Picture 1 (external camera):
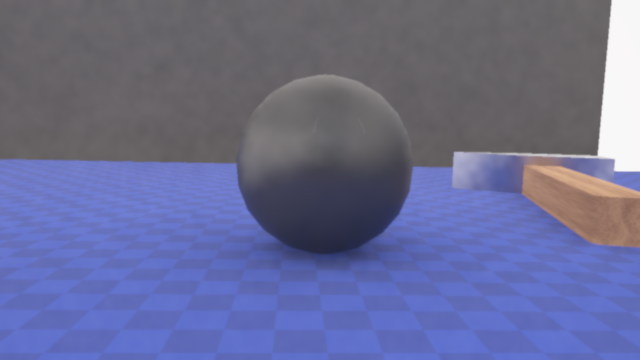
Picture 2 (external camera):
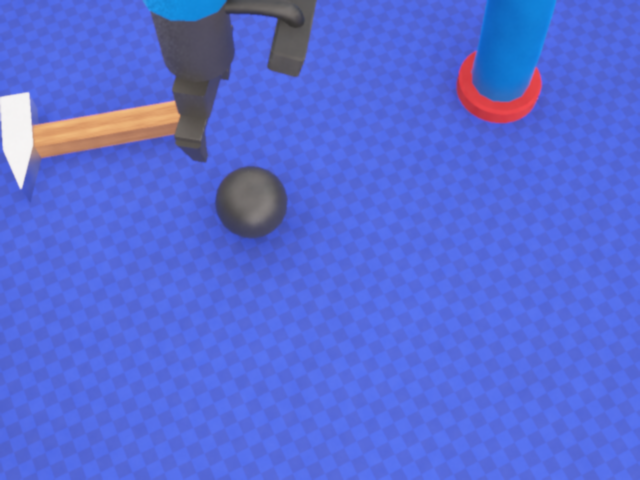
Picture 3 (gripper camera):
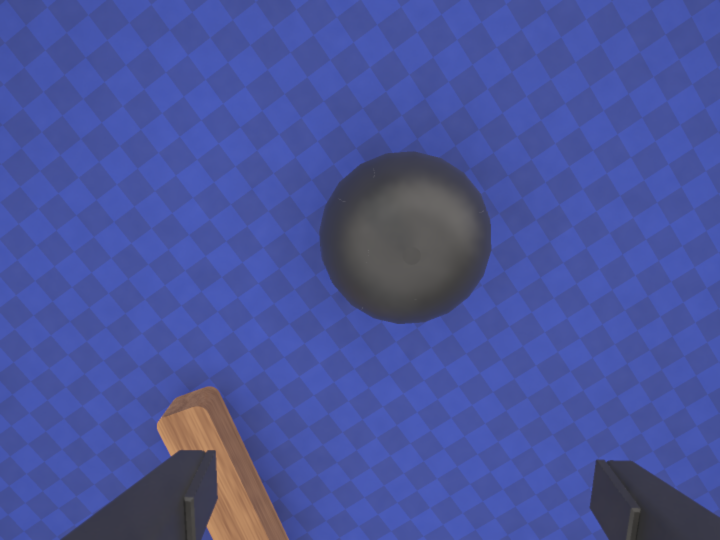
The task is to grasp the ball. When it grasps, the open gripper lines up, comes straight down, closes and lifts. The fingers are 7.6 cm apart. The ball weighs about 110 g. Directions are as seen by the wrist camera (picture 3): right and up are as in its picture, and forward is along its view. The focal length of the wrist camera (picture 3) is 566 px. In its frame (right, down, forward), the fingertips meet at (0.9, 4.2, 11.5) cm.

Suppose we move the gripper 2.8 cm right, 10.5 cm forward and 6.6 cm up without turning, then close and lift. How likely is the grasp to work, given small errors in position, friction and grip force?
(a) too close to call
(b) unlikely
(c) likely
b
